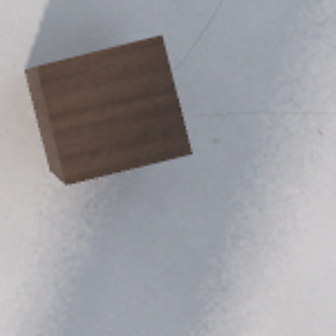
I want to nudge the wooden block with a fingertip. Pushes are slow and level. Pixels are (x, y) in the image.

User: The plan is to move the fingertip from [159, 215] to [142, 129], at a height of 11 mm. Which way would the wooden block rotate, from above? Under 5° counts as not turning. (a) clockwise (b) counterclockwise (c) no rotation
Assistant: b

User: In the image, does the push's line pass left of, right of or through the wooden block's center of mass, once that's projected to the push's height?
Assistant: Right of it

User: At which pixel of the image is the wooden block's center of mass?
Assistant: [101, 108]
